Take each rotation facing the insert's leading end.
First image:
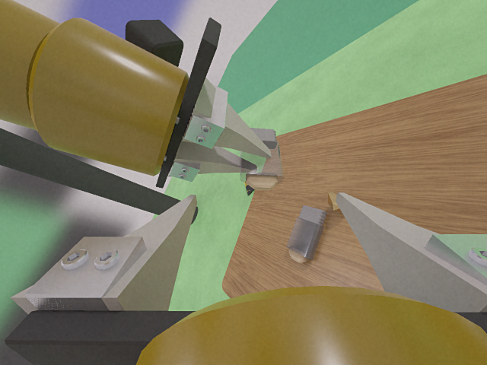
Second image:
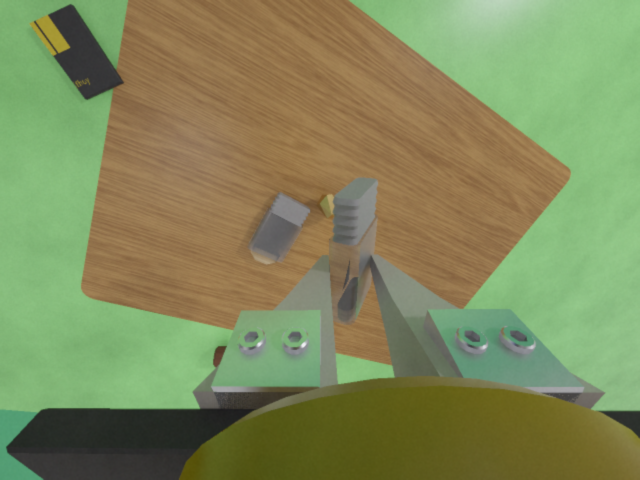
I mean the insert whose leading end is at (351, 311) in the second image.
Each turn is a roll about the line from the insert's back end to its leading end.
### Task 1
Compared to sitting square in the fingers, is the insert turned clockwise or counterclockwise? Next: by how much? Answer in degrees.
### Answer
Counterclockwise, 24.6°

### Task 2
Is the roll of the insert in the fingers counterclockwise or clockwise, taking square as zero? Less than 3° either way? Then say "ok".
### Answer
Counterclockwise

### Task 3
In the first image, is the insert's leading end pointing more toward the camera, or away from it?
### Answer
Toward
